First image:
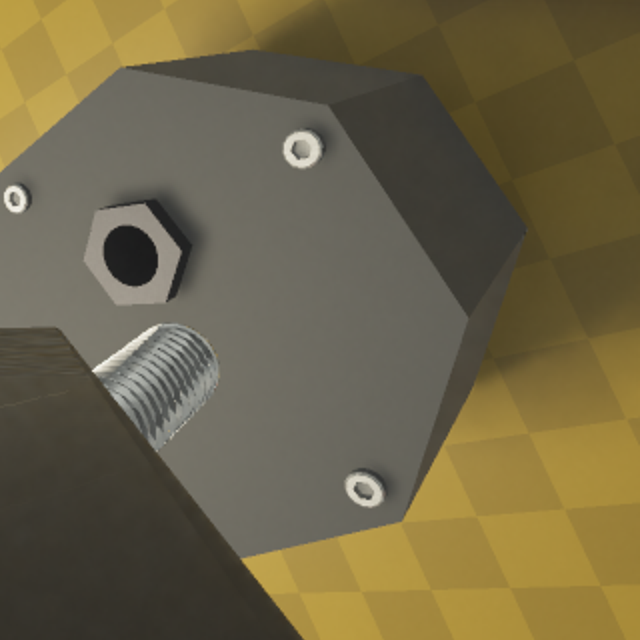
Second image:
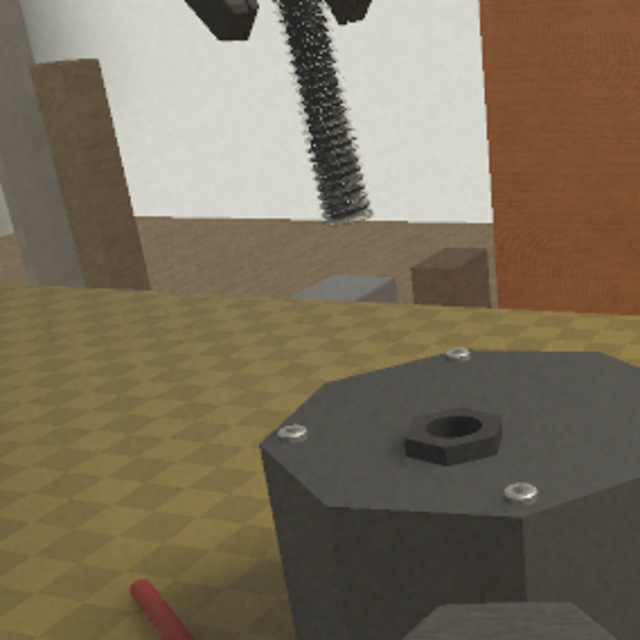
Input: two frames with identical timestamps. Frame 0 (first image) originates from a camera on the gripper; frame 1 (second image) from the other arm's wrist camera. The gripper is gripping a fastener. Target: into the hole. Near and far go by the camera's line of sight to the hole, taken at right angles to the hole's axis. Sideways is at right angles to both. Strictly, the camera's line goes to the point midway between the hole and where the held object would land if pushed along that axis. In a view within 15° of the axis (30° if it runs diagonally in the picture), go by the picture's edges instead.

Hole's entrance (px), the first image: x=129, y=256
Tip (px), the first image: x=178, y=363
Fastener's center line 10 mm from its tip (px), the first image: x=148, y=390
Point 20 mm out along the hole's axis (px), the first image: x=72, y=283
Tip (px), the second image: x=348, y=220
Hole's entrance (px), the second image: x=453, y=426
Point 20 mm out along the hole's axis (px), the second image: x=445, y=338
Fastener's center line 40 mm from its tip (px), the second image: x=304, y=21
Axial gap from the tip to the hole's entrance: 0.0405 m
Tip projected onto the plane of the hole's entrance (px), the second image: x=371, y=393
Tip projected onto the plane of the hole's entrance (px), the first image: x=290, y=281

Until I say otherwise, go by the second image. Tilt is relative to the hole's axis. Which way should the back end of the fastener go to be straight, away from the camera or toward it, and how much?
Toward the camera, 3 degrees.

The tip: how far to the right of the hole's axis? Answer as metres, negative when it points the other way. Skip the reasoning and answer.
-0.0179

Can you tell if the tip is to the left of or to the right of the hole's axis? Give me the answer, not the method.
Left

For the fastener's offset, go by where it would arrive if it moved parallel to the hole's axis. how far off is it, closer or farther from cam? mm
farther, 26.3 mm

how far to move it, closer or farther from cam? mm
closer, 26.3 mm
